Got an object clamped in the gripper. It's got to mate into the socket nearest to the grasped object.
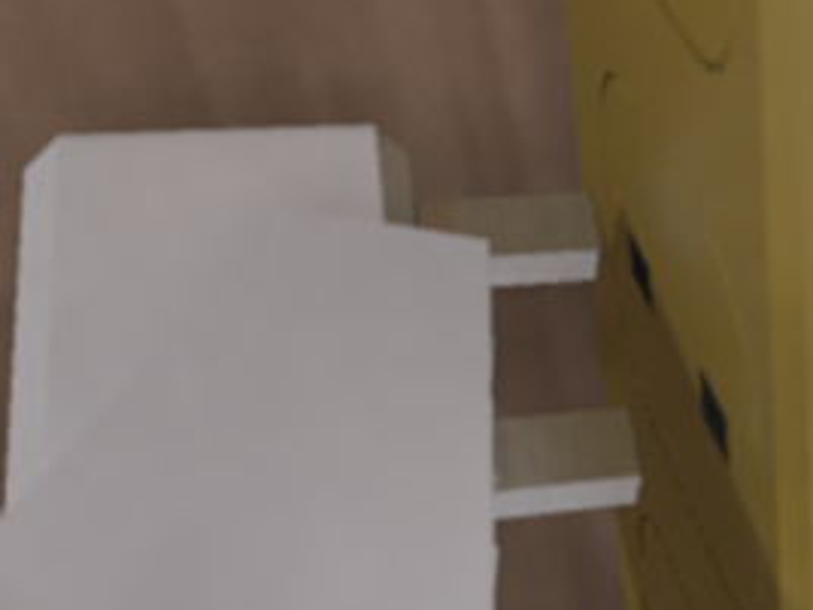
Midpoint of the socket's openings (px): (675, 339)
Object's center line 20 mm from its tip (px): (359, 360)
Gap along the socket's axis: 4.5 mm
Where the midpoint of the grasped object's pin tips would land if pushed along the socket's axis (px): (669, 328)
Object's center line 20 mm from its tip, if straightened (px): (364, 395)
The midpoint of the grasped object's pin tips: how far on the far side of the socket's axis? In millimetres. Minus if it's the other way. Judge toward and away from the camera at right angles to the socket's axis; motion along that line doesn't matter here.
1.5
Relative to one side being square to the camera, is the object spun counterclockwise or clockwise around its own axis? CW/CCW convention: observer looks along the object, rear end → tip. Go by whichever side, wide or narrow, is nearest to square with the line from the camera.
Counterclockwise
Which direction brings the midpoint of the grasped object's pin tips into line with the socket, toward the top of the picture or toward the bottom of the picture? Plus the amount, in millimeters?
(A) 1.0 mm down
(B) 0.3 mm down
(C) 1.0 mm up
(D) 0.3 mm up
A
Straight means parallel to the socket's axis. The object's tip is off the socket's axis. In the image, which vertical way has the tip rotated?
Down
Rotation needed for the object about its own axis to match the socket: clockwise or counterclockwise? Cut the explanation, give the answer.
Counterclockwise
